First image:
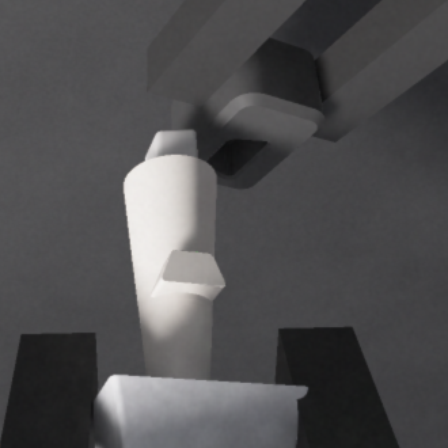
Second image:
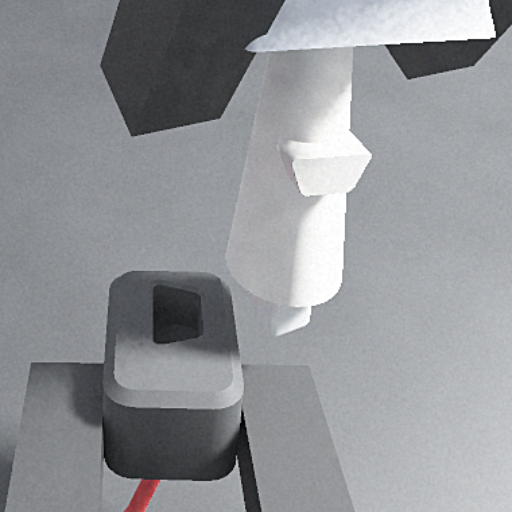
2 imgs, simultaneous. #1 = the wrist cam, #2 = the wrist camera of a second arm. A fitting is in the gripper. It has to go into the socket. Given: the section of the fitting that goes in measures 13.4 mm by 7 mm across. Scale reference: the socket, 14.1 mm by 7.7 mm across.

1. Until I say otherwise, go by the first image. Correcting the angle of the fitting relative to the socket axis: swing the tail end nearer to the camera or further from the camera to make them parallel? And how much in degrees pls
0°
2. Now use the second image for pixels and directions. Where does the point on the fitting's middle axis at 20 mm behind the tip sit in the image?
[291, 195]
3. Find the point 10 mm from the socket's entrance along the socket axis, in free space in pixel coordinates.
[180, 258]
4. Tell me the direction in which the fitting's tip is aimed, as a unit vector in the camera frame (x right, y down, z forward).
[-0.01, 0.87, 0.49]
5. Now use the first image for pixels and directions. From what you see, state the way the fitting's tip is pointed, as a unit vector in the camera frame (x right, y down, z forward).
[-0.02, -0.82, 0.58]
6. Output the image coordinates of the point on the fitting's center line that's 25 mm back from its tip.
[173, 270]
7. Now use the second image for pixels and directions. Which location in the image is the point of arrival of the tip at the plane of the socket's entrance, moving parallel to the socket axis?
[275, 317]
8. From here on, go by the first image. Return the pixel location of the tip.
[168, 146]
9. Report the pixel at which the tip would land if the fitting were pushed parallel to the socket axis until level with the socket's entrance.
[168, 137]
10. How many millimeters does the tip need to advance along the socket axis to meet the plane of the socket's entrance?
2 mm
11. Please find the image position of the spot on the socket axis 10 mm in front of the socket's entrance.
[238, 202]
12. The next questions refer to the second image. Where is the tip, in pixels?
[277, 306]
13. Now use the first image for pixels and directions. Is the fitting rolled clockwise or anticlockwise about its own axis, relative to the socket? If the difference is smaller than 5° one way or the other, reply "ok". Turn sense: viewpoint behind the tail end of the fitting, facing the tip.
Anticlockwise
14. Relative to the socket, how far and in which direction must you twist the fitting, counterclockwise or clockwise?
Twist it 12° clockwise.
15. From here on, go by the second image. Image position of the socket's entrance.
[177, 310]
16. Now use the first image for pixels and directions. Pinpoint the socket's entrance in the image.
[233, 158]
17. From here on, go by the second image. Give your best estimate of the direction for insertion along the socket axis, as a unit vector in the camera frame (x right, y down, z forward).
[0.00, 0.88, 0.48]
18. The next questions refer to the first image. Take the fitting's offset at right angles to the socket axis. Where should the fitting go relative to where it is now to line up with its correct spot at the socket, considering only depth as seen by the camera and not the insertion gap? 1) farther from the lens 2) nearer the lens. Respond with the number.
1
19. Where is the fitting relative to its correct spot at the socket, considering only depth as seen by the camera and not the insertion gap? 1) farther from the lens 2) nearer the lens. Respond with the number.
2
